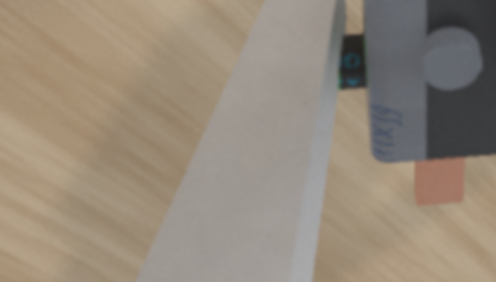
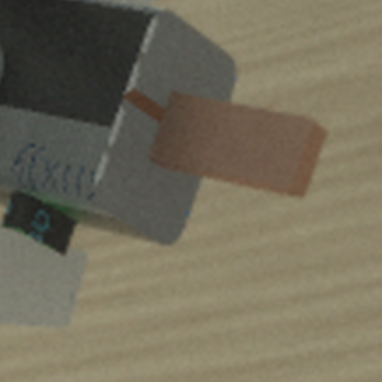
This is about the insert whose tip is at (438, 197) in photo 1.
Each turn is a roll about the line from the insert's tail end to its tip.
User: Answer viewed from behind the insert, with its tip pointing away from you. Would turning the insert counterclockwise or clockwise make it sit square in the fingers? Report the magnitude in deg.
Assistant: Clockwise, 7°
